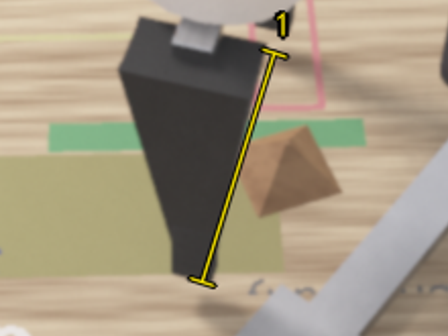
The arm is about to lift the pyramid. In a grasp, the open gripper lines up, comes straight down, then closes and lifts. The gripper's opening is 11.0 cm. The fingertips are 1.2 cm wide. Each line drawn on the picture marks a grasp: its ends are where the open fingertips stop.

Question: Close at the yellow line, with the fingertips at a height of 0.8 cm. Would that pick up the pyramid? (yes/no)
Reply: no
